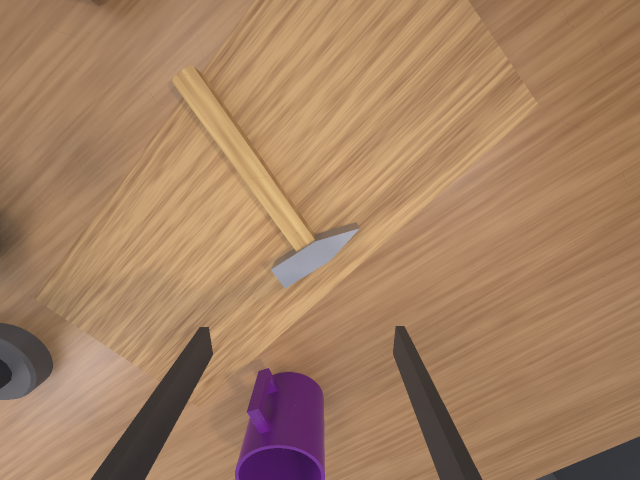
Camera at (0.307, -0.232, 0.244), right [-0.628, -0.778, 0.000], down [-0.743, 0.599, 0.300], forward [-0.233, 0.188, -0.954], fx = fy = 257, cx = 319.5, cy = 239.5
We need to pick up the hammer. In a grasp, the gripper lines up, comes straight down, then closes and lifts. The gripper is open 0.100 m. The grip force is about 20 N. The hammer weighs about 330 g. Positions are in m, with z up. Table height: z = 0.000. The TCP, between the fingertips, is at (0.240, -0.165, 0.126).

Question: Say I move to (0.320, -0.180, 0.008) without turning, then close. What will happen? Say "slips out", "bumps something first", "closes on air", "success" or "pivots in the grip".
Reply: success

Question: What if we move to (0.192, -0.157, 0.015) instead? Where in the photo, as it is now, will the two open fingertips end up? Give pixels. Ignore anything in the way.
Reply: (283, 301) and (383, 301)

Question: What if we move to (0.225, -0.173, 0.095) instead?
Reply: (253, 317) and (403, 316)

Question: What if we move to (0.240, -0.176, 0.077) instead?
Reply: (249, 286) and (387, 286)

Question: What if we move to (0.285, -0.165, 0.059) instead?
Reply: (203, 242) and (336, 241)

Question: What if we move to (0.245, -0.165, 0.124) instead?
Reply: (205, 331) and (386, 330)

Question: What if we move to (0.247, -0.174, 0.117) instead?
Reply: (219, 313) and (395, 312)

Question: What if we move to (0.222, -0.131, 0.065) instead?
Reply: (227, 326) and (350, 326)

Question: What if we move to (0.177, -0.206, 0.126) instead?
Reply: (339, 374) and (513, 373)
